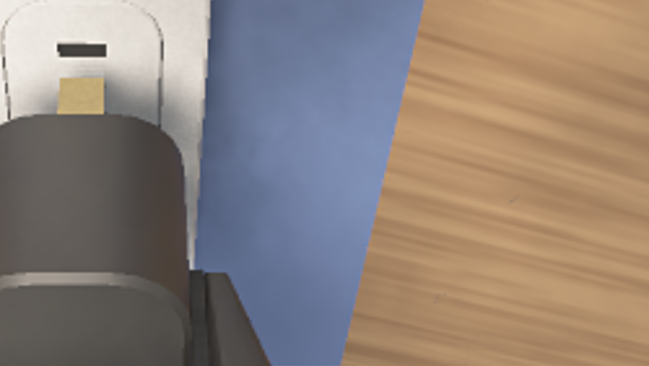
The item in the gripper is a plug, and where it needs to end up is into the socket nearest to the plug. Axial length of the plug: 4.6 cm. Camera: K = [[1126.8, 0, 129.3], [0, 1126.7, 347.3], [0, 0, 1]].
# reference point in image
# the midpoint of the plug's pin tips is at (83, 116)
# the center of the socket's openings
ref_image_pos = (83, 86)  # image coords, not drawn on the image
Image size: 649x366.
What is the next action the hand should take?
It's lined up and straight, so guide it straight in.
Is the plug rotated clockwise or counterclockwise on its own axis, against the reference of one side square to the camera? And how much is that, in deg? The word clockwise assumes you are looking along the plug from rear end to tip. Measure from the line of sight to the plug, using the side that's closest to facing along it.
4 degrees counterclockwise
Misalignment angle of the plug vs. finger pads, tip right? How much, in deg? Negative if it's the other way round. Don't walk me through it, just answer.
0
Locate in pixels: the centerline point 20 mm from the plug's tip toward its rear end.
(79, 210)
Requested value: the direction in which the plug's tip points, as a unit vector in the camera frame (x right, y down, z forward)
[0.00, -0.77, 0.64]
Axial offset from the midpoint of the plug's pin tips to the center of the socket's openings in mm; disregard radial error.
7 mm
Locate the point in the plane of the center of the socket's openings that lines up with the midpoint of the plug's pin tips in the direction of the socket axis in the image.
(84, 85)
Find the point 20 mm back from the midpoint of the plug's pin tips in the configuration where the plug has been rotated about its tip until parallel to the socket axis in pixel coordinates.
(79, 210)
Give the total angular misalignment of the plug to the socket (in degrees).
0
